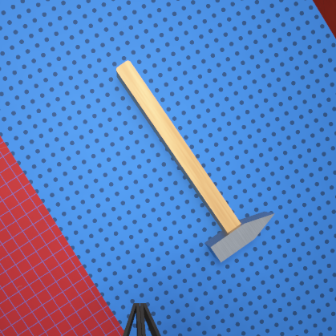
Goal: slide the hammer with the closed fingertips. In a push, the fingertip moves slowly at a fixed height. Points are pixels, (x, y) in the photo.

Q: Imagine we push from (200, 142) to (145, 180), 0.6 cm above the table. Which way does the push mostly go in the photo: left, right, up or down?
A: left

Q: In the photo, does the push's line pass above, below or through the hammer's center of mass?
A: Above it

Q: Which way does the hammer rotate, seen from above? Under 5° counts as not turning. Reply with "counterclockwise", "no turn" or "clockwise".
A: counterclockwise
